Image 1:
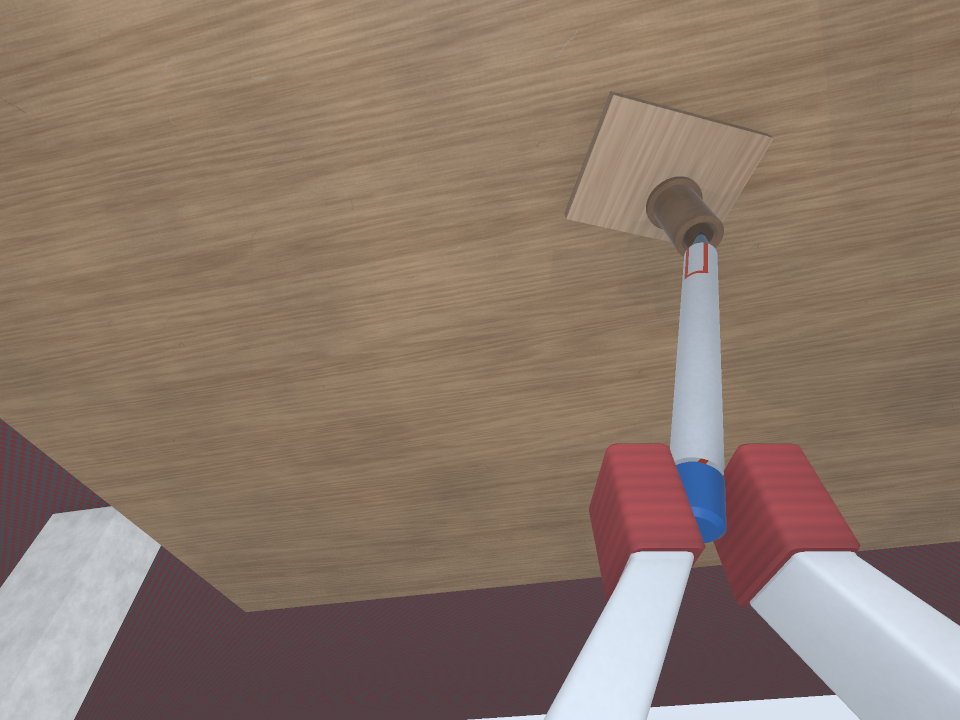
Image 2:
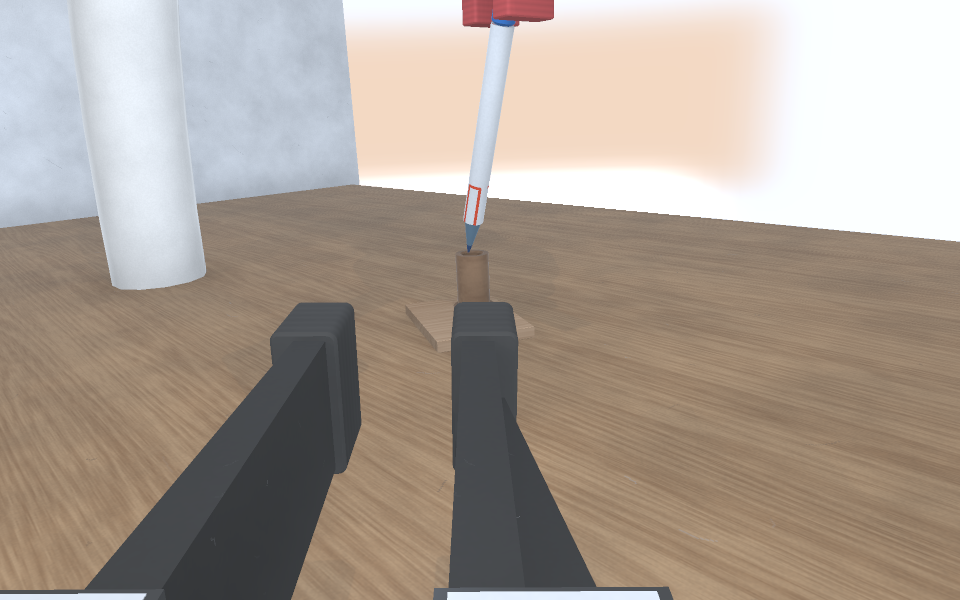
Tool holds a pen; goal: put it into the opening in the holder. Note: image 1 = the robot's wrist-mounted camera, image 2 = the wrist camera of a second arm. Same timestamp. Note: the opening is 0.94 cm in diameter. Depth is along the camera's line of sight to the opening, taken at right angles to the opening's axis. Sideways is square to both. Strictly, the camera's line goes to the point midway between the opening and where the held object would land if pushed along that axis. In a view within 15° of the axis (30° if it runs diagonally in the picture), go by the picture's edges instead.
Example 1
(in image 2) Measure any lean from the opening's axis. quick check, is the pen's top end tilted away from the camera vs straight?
no

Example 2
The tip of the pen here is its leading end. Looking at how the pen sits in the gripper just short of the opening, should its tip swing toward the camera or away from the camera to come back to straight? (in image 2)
Its tip should swing 18.6° toward the camera.

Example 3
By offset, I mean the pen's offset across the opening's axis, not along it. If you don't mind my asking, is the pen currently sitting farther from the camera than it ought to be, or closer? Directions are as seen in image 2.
closer

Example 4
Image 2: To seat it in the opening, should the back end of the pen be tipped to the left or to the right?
left
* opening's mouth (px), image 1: (699,237)
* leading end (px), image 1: (701,233)
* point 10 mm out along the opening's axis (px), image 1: (711,253)
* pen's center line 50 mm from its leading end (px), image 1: (699,321)
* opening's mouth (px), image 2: (471,253)
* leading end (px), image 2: (468,252)
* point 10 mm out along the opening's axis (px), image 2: (470,231)
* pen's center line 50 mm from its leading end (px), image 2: (484,146)
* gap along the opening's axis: 0.9 mm
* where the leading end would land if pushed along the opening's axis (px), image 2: (468,253)
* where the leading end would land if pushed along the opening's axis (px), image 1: (700,231)

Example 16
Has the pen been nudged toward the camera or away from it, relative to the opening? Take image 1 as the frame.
Toward it

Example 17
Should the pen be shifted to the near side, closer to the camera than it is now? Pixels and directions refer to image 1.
No
